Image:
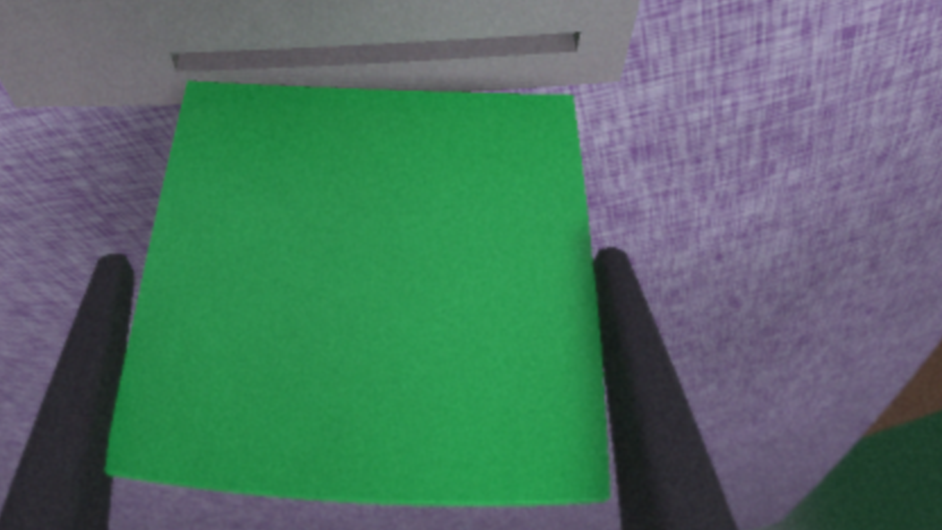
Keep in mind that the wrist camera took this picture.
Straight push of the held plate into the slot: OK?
No. Swing the held plate's rear end 3.9° to the right, pivoting on its leading end. Twist it 3.2° anticlockwise, as seen from its rear end. Shift the held plate 6.2 mm toward the viewer. Then guide it straight in.
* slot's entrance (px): [374, 53]
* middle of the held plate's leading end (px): [379, 93]
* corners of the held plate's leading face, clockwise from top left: [188, 79], [572, 93], [570, 103], [190, 89]
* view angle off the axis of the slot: 49.4°
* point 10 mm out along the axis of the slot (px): [376, 114]
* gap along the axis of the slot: 1.9 mm
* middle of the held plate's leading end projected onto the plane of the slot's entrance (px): [379, 82]
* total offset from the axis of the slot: 6.2 mm
